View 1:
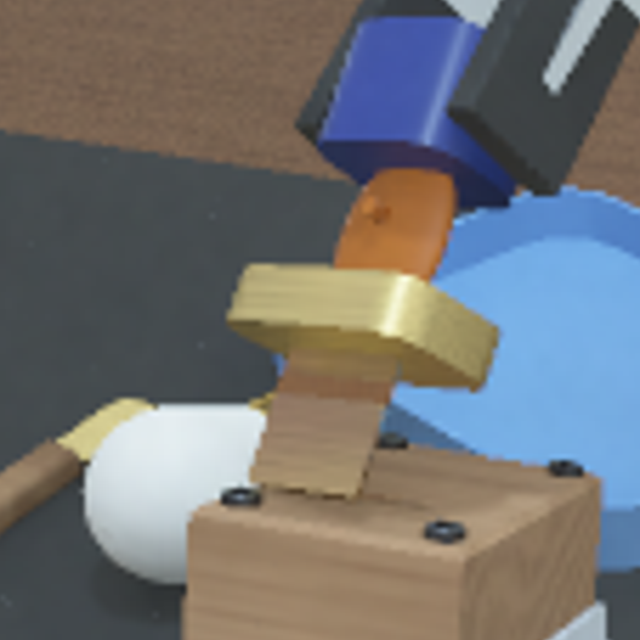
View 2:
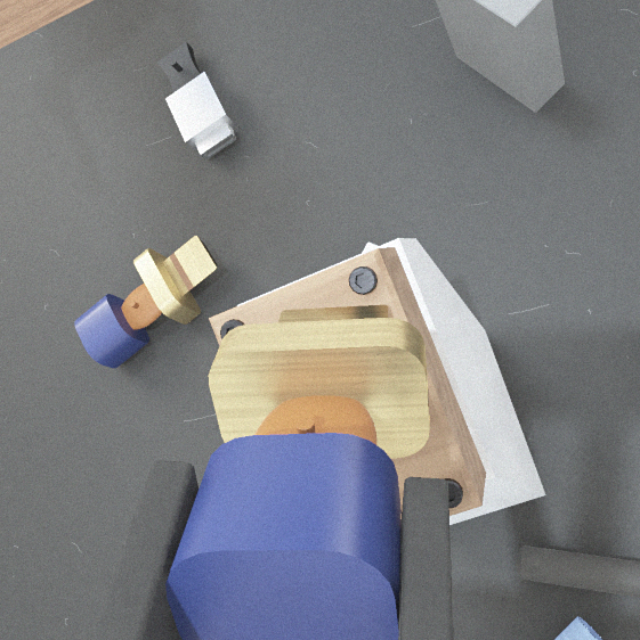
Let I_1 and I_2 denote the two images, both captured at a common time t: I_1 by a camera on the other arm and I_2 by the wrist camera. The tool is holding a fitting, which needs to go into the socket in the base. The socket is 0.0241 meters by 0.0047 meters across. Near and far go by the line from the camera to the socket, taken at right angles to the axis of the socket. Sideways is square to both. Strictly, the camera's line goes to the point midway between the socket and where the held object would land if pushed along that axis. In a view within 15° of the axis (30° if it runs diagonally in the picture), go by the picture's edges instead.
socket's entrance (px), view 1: (369, 497)
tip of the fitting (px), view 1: (309, 493)
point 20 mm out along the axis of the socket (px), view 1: (377, 373)
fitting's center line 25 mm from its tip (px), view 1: (359, 342)
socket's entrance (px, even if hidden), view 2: (333, 363)
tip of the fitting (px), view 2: (335, 315)
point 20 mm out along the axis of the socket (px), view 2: (309, 380)
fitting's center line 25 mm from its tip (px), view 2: (323, 383)
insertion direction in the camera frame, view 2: [0.22, -0.06, 0.97]
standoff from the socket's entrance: 2 mm
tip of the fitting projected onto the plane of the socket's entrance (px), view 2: (337, 314)
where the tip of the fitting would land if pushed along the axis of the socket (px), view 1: (309, 505)
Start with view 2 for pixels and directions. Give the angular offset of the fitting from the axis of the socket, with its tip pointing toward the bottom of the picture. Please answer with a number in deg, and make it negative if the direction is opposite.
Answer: -26
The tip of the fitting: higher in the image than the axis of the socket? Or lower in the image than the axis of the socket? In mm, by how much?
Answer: 9 mm higher
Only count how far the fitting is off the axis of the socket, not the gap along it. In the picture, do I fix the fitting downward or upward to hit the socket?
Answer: Fix it downward in the picture.
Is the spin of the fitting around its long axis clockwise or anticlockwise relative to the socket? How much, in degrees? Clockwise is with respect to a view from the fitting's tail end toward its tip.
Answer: 20 degrees clockwise
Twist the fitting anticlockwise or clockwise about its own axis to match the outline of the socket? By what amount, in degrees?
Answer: 20 degrees anticlockwise
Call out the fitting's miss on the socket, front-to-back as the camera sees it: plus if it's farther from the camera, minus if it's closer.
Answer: -6 mm
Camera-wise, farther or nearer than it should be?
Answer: Nearer
